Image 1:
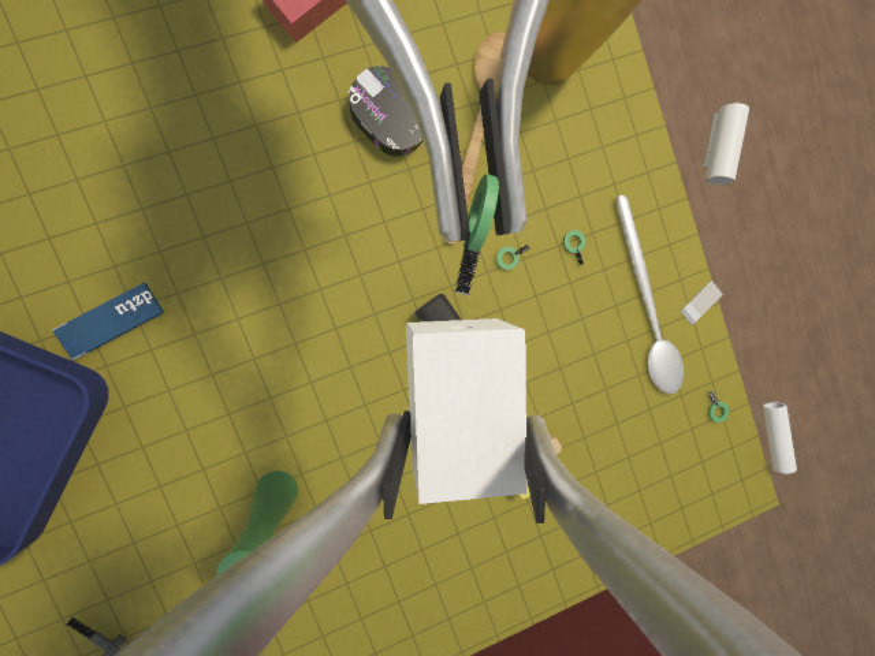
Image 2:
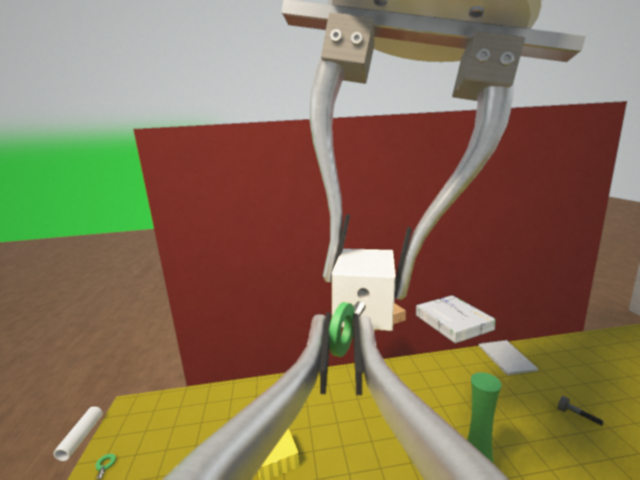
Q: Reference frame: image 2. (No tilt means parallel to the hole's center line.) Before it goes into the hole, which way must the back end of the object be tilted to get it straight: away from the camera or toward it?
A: The back end must be tilted 3° toward the camera.
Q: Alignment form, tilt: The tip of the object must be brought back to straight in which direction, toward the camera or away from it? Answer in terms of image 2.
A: The tip must be brought back 3° away from the camera.
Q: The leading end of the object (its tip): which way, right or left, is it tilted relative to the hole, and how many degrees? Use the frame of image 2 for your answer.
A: Right, 15°
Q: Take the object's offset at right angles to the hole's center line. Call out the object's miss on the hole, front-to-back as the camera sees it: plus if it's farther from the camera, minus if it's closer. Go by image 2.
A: +1.8 mm
